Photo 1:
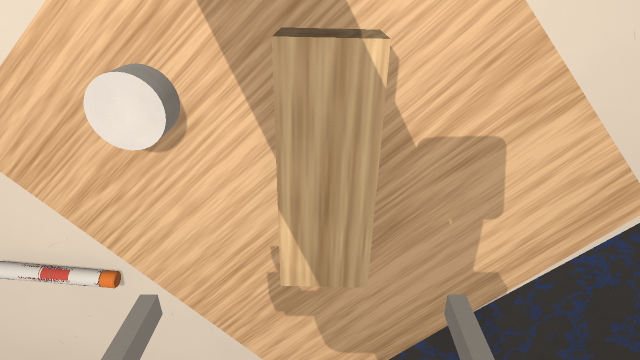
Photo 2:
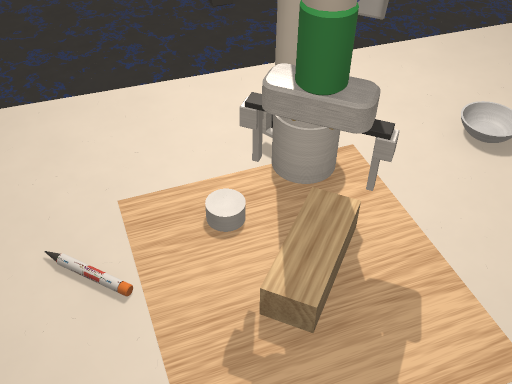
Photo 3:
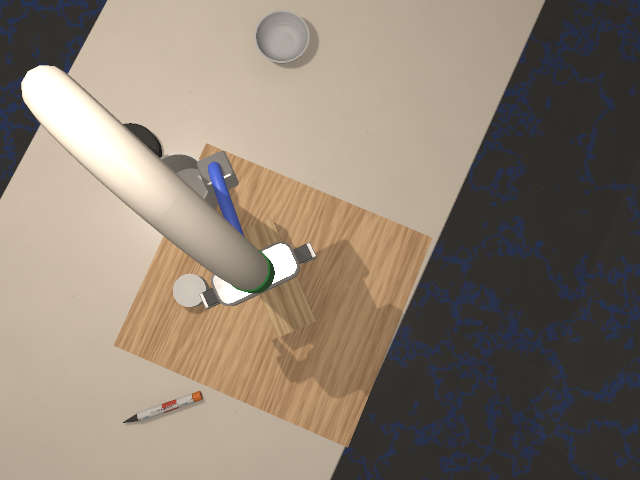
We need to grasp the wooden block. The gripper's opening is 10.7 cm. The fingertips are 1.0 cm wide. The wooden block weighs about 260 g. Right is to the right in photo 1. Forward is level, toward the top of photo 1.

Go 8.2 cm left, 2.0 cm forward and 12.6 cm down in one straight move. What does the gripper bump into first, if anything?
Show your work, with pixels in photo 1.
Path of the gripper's tip: (301, 304) to (184, 135)
Height above the table: 14.2 cm to 1.5 cm
After 11.8 cm, a finger hits the wooden block at (293, 151).
Answer: The wooden block
